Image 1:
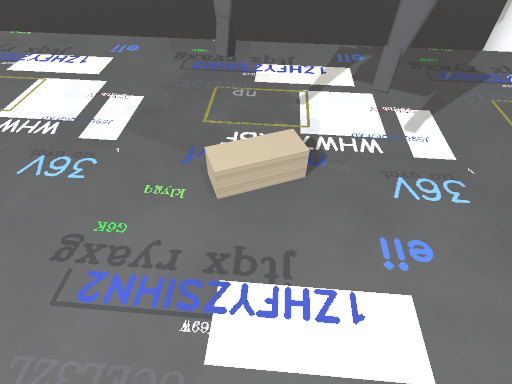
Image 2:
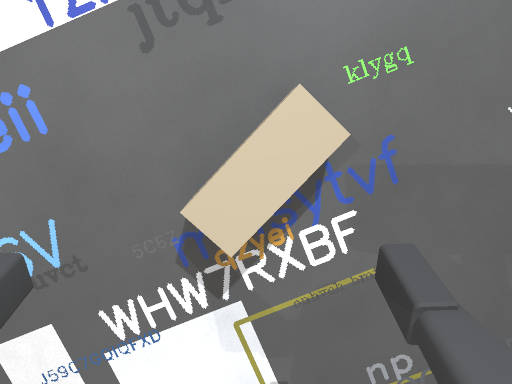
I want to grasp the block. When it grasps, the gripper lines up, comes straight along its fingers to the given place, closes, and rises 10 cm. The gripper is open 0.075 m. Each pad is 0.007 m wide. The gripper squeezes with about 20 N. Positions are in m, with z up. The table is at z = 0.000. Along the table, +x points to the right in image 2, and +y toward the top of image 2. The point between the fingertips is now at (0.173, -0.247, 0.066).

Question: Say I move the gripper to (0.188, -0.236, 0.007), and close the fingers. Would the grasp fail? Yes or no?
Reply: No

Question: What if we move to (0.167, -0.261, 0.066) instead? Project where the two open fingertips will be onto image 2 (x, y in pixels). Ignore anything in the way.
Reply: (9, 328) and (346, 319)

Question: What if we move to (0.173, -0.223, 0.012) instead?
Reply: (113, 144) and (327, 140)
